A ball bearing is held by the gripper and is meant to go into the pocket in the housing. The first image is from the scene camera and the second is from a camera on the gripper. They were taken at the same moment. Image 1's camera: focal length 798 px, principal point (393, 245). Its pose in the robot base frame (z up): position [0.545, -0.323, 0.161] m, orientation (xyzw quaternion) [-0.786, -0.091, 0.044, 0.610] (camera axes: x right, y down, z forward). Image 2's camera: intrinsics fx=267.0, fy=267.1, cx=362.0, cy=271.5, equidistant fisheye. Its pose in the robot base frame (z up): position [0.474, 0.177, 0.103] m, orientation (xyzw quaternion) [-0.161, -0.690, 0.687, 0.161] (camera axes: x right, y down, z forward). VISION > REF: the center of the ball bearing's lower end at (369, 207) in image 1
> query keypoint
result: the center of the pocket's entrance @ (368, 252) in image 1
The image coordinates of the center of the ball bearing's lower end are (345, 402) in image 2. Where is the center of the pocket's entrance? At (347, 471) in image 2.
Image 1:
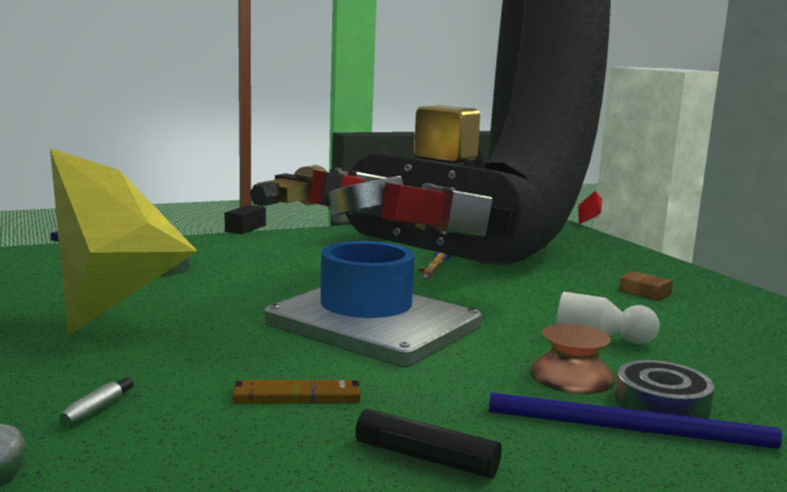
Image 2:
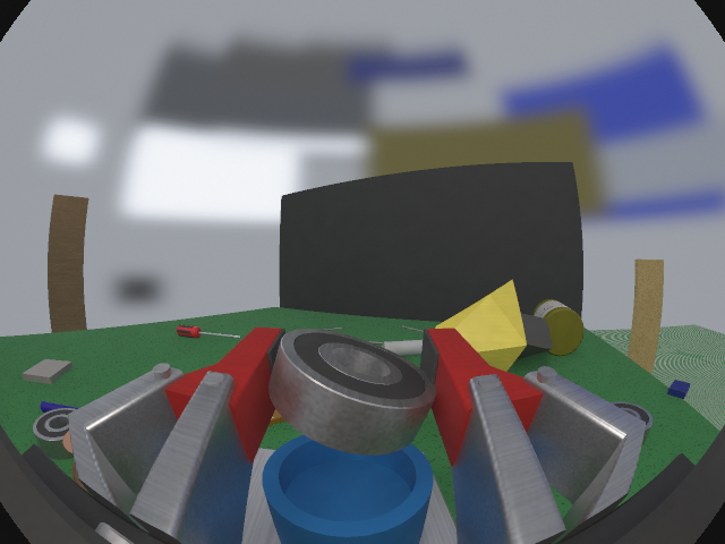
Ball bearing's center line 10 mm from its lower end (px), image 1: (365, 190)
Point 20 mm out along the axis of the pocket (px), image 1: (369, 219)
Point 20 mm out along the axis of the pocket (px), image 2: (345, 422)
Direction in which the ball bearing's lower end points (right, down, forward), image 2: [-0.33, 0.94, 0.03]
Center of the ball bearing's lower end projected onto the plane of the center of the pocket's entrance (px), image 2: (347, 471)
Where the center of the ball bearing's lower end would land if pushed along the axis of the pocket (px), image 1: (368, 252)

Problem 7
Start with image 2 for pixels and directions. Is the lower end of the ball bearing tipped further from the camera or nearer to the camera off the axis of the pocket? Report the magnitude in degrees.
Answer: Further, 3 degrees

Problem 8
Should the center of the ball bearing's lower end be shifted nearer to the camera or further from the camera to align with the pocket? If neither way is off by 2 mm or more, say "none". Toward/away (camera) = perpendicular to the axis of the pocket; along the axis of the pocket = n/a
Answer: none
